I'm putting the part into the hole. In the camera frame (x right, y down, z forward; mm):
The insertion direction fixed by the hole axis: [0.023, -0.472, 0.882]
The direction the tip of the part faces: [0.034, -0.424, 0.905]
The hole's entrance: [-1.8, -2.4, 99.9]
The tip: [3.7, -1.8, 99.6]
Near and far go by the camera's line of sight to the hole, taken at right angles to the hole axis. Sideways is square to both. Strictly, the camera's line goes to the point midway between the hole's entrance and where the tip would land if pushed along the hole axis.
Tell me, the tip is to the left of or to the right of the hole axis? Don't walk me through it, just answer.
Right
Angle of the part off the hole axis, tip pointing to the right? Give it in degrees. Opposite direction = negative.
1
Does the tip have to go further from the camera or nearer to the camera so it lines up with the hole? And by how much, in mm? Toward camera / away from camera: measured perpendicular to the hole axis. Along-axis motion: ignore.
Nearer, 0.3 mm
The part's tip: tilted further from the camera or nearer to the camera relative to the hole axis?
Further
